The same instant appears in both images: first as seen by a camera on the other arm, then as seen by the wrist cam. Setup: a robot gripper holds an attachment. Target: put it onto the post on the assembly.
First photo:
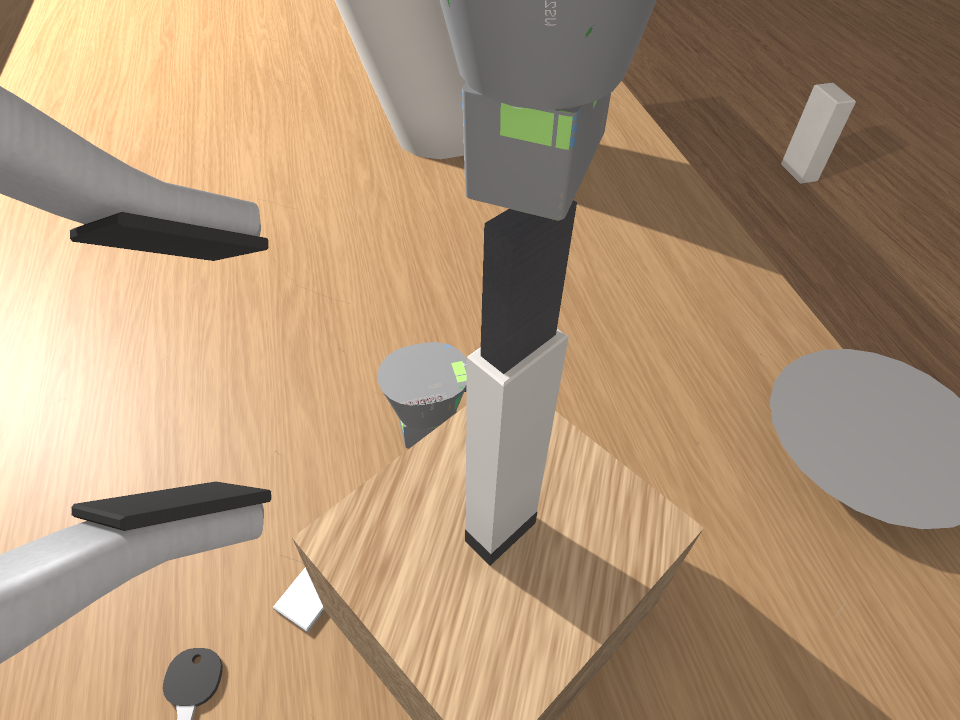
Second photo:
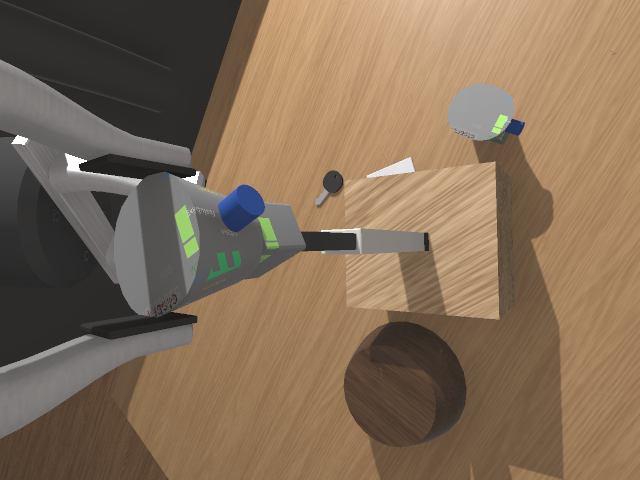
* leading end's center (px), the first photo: (538, 162)
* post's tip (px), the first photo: (531, 212)
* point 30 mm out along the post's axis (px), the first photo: (545, 69)
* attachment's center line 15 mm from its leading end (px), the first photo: (543, 89)
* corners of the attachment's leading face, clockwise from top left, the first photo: (517, 111), (606, 129), (562, 223), (462, 198)
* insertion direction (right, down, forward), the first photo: [-0.02, 0.65, 0.76]
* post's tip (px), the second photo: (290, 241)
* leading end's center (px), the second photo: (273, 242)
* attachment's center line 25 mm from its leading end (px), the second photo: (222, 244)
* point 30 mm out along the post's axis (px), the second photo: (239, 241)
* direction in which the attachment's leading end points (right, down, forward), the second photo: [0.60, -0.02, 0.80]
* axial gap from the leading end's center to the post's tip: 11.8 mm
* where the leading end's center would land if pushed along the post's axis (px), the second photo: (291, 242)
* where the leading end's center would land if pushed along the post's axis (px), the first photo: (533, 212)
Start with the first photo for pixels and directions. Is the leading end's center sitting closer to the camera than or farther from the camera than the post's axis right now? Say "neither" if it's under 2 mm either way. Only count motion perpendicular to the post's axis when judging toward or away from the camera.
neither
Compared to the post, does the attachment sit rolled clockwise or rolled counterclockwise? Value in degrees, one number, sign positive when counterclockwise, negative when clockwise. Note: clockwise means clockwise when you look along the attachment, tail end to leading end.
+25
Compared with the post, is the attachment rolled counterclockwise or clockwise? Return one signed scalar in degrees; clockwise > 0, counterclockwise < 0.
-25
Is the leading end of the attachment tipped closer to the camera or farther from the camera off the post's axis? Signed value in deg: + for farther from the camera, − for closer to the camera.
+4
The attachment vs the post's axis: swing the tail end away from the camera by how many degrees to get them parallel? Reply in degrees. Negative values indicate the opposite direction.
+4
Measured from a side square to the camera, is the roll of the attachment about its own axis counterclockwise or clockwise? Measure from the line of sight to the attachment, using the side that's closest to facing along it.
clockwise
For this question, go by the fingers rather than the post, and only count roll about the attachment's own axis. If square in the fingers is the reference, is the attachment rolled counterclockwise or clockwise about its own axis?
counterclockwise
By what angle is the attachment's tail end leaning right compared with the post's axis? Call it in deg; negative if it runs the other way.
-1
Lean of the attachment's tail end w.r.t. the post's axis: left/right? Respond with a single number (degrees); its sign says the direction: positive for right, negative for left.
-1
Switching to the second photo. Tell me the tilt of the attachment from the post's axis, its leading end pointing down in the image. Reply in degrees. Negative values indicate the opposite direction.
-1
